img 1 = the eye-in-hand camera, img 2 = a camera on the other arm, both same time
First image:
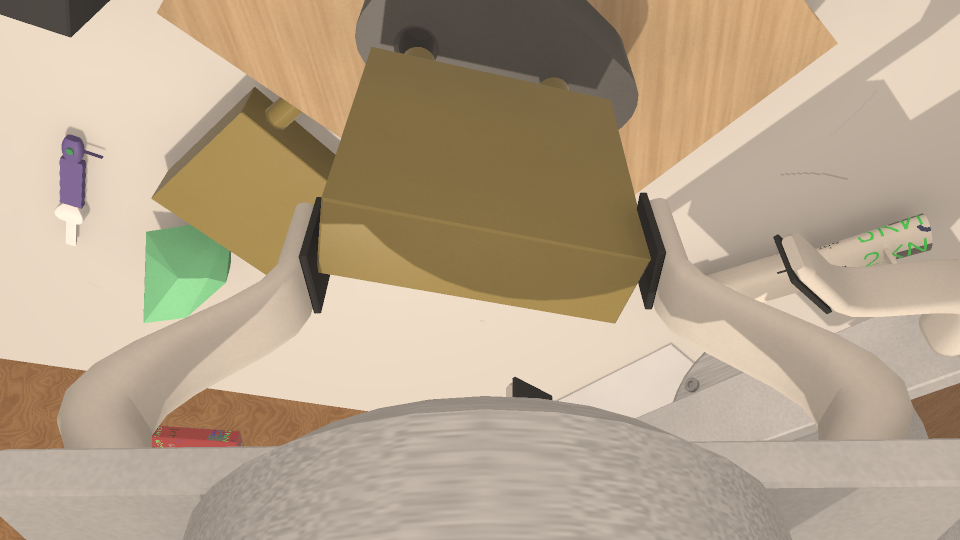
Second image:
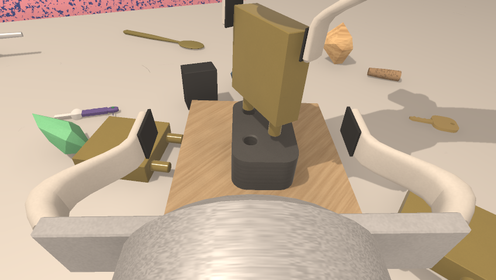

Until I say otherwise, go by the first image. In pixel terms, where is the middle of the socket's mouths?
[468, 89]
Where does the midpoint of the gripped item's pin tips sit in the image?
[486, 77]
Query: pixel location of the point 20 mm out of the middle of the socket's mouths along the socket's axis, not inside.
[466, 131]
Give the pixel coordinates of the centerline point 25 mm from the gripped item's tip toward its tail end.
[485, 129]
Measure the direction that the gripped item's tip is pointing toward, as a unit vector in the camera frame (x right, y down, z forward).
[0.02, -0.69, 0.73]
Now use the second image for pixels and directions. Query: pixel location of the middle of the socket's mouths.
[249, 124]
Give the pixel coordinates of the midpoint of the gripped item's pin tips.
[260, 120]
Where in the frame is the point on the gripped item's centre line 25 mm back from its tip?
[263, 88]
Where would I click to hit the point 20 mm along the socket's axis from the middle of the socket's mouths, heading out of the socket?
[251, 100]
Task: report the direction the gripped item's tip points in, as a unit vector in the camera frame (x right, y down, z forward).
[-0.06, 0.78, 0.63]
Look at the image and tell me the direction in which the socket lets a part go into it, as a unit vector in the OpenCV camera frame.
[-0.05, 0.77, 0.64]
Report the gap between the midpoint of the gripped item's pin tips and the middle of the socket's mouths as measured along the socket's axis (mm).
4 mm
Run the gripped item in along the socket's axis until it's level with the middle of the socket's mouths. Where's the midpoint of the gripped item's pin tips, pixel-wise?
[260, 124]
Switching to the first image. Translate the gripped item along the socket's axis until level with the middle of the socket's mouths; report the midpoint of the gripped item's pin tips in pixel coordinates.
[486, 69]
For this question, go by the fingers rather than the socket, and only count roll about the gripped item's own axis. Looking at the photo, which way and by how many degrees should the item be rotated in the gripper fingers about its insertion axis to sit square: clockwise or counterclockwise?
counterclockwise, 13°
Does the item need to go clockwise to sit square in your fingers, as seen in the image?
No
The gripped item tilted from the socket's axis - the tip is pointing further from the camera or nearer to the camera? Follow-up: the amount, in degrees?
further, 1°
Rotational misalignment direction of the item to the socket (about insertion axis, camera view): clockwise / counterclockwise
counterclockwise
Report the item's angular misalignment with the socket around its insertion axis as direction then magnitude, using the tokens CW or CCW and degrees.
CCW 29
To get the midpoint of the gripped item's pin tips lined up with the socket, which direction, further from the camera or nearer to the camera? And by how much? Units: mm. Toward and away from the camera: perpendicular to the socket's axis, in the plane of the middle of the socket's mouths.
further, 6 mm
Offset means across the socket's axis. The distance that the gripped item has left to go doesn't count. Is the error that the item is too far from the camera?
No
